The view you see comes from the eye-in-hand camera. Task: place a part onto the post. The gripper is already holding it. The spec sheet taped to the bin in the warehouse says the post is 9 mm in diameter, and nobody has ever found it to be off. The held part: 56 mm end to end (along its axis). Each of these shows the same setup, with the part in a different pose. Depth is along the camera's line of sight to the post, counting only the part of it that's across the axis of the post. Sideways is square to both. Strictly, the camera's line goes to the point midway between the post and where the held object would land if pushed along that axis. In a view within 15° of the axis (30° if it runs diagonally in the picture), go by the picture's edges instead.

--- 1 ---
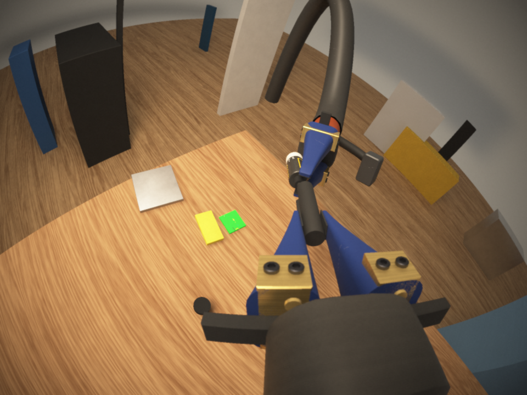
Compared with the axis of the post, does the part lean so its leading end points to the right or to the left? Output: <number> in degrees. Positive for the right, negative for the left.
+1
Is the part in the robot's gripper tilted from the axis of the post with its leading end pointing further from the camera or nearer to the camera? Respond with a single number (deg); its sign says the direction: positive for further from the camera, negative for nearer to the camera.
-3
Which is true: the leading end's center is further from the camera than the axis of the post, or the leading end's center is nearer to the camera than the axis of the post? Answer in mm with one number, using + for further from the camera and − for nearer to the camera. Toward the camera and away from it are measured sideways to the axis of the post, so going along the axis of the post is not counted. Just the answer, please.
-1.2
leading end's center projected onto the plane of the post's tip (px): (304, 186)

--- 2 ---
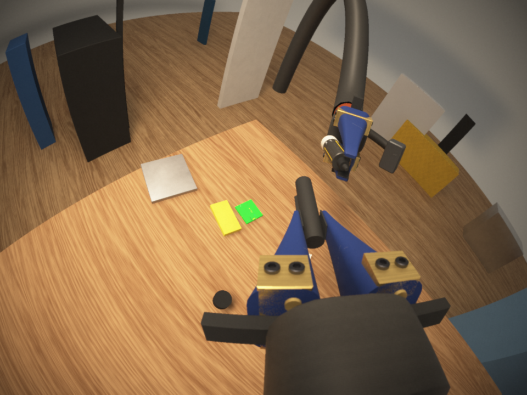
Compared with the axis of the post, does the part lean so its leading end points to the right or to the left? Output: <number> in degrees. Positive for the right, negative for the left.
+4
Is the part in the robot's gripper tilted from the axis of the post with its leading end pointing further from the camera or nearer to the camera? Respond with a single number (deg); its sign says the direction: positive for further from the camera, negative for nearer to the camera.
-9
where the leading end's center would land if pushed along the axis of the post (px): (302, 180)

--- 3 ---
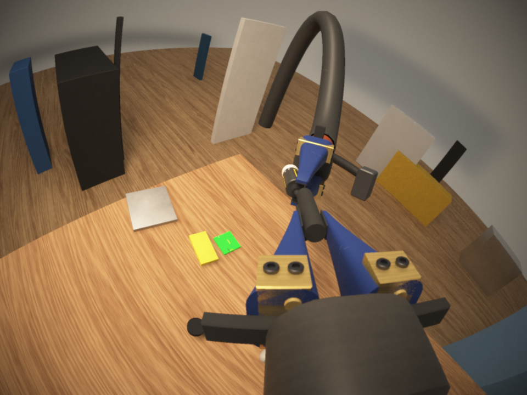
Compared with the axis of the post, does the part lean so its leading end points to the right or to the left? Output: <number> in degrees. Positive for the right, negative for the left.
+2
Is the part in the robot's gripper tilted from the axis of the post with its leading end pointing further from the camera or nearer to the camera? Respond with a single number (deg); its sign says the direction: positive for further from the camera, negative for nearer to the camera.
+1
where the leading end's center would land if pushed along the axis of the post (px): (304, 194)

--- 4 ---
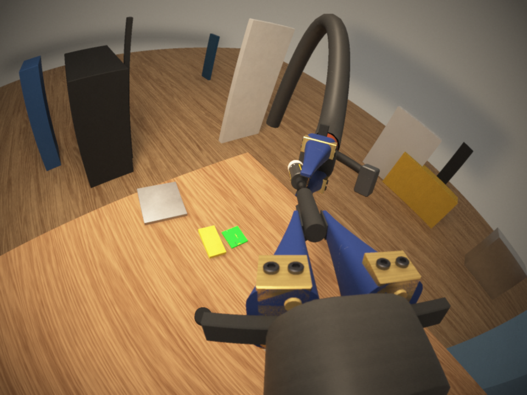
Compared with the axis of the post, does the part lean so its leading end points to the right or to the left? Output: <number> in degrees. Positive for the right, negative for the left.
0
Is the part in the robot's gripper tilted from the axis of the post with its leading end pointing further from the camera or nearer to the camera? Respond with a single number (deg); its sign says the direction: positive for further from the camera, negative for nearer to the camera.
0
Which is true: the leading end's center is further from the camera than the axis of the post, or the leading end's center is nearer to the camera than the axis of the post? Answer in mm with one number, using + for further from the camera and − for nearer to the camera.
0.0
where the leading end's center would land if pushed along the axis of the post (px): (301, 187)

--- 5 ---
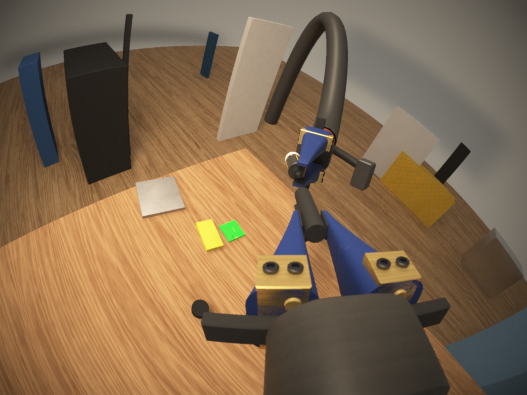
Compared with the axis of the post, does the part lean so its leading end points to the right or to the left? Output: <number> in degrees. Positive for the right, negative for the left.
-1
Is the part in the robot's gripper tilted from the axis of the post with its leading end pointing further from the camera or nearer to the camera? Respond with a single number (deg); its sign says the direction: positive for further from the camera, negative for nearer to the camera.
-1
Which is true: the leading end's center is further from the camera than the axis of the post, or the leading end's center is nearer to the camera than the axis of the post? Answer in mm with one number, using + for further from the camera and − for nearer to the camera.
+6.3
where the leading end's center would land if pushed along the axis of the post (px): (298, 183)
